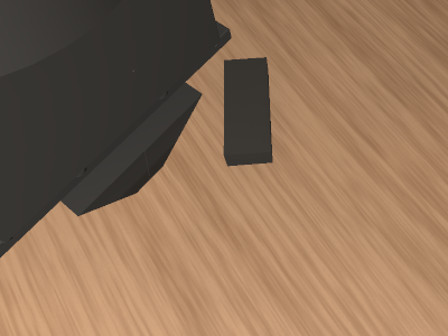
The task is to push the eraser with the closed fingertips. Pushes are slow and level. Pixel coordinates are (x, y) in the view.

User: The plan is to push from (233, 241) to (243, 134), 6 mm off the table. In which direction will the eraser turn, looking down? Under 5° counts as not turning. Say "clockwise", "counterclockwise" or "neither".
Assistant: neither

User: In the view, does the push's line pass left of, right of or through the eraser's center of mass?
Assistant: Through it

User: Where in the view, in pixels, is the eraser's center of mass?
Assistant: (247, 109)
